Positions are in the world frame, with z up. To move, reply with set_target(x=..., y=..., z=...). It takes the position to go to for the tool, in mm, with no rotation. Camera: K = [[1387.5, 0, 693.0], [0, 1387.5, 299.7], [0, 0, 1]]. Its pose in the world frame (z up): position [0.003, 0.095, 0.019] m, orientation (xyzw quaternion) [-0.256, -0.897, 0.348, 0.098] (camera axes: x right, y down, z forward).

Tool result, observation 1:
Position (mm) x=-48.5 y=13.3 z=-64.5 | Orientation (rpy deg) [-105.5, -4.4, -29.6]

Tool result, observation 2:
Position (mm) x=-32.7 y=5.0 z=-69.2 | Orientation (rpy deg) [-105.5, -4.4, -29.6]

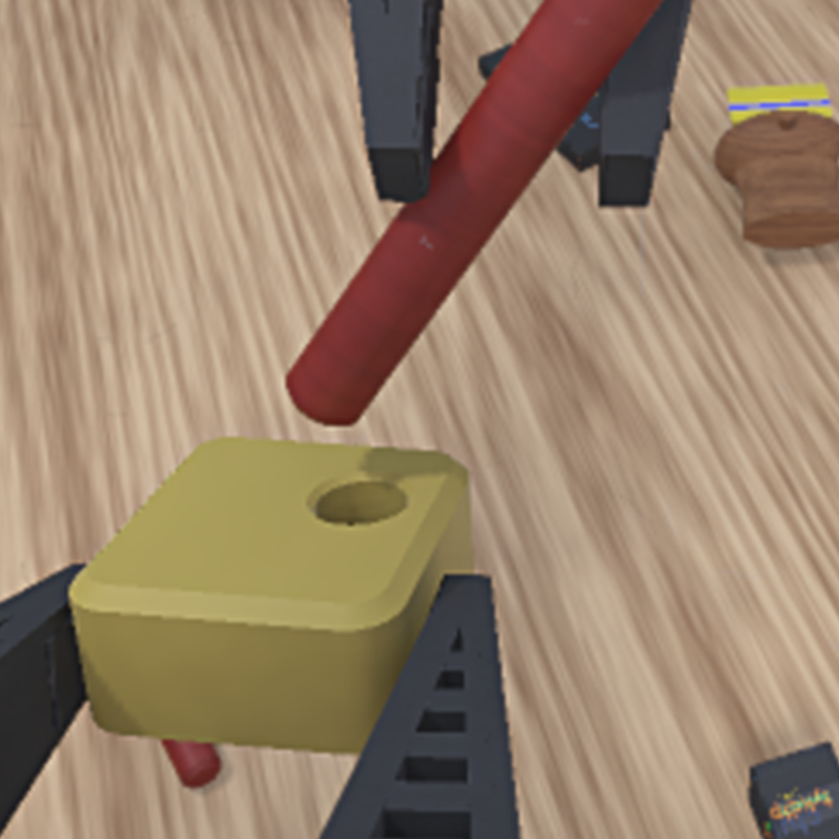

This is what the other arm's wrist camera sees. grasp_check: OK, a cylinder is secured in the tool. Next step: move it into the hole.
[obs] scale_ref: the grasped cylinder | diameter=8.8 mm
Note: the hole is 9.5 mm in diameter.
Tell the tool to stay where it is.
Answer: set_target(x=-32.7, y=5.0, z=-69.2)
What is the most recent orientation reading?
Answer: [-105.5, -4.4, -29.6]
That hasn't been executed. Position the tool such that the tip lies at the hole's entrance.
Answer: set_target(x=-32.6, y=14.0, z=-75.1)
